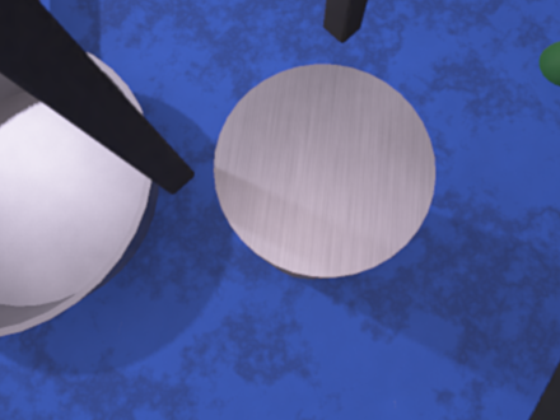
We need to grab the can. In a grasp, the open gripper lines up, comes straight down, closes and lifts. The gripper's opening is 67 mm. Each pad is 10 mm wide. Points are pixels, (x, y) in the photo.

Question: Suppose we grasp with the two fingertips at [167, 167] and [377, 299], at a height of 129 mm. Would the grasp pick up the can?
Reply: No.
